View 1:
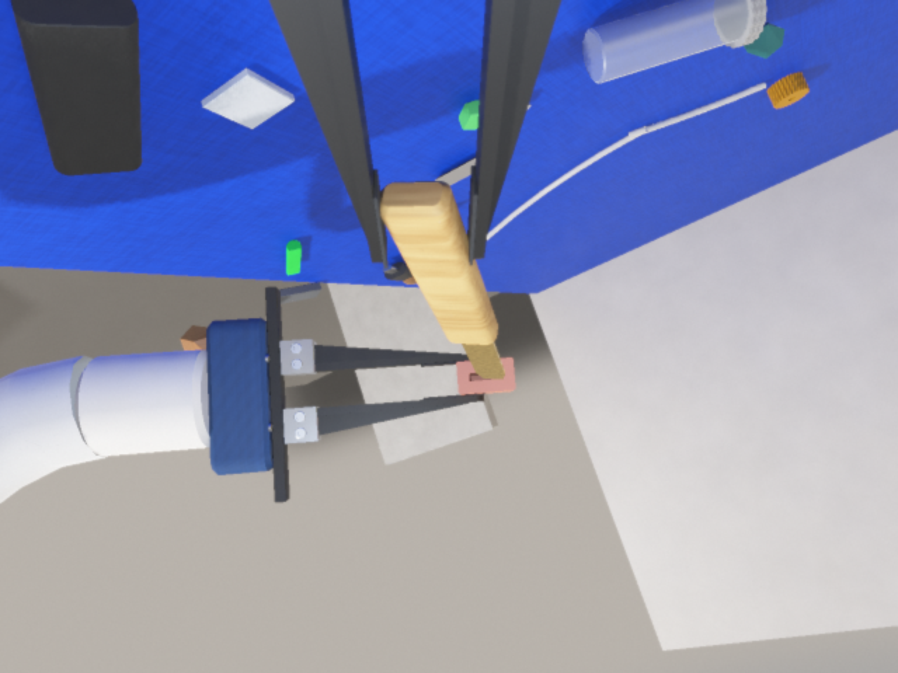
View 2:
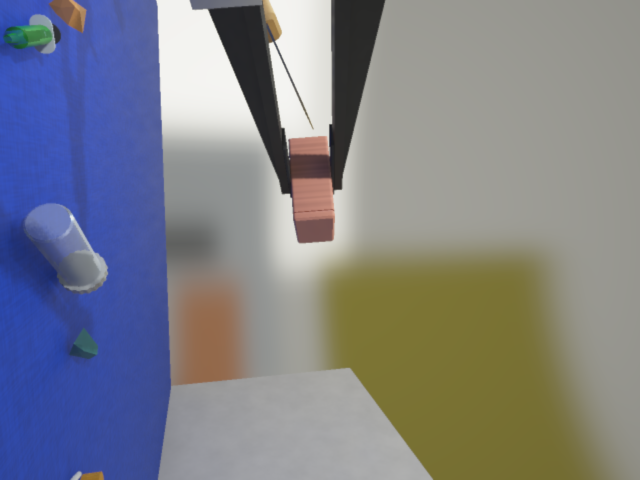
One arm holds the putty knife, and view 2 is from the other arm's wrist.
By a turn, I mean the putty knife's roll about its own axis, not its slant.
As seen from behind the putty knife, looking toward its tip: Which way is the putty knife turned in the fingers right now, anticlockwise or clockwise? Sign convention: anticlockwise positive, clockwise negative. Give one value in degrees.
-11.4
